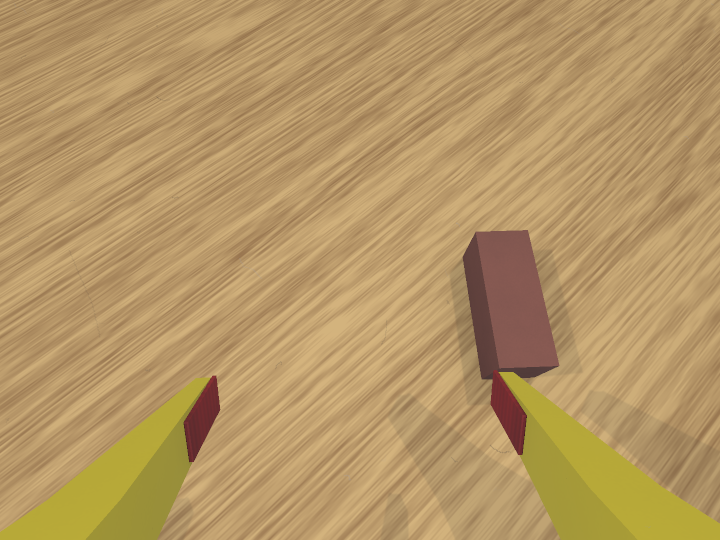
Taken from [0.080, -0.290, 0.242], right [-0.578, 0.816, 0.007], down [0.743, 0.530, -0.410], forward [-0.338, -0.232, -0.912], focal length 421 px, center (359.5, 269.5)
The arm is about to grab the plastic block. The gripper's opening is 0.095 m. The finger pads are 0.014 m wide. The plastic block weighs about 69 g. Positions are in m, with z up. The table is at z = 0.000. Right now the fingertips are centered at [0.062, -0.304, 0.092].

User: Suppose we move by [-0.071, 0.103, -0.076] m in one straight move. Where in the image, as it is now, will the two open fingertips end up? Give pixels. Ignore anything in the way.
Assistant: [506, 417] and [690, 413]

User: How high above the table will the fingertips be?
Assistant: 0.016 m

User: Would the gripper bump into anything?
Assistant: No

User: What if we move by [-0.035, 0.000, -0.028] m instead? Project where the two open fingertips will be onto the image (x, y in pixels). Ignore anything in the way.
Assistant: [294, 333] and [511, 329]

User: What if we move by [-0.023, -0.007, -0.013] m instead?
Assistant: [255, 336] and [493, 332]

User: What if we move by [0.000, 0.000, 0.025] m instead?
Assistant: [192, 380] and [516, 374]

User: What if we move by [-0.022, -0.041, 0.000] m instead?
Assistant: [180, 281] and [425, 277]

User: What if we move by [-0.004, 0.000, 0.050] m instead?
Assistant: [168, 349] and [558, 342]

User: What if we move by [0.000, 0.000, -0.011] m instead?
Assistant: [227, 396] and [482, 391]
